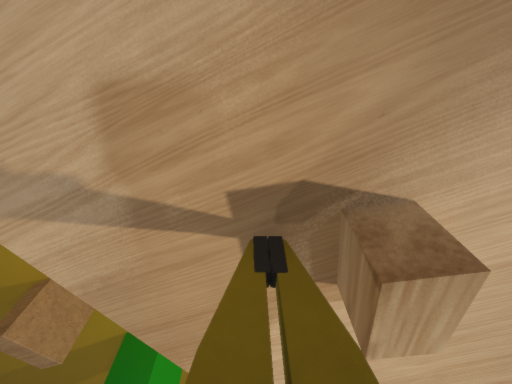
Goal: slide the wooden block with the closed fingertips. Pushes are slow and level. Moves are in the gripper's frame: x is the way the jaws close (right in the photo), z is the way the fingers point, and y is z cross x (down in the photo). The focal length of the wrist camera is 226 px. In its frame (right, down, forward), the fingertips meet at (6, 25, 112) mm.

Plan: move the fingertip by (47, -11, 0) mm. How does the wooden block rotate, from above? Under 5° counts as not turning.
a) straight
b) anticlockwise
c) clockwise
c

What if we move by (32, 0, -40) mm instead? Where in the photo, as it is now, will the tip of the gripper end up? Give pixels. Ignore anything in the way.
(365, 327)
